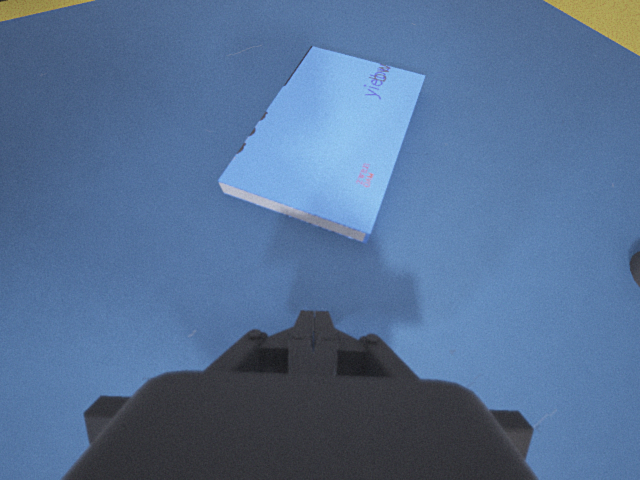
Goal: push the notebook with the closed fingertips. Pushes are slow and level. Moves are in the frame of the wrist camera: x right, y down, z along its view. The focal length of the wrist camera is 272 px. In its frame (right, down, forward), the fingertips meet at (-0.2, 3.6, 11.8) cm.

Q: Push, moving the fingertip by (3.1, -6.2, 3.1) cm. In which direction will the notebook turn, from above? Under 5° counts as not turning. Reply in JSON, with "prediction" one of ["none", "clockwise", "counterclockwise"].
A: {"prediction": "counterclockwise"}

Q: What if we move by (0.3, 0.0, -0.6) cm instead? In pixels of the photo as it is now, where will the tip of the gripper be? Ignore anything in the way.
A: (322, 326)

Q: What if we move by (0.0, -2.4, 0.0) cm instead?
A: (314, 266)
